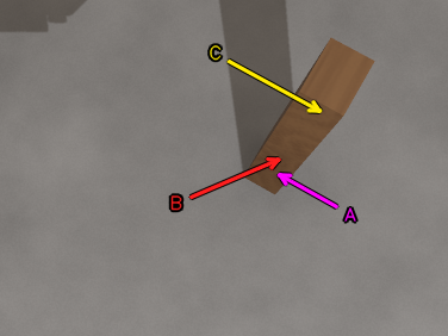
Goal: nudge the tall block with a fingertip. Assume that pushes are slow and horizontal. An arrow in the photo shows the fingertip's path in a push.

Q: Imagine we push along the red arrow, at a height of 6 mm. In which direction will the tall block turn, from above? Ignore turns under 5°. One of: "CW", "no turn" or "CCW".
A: no turn
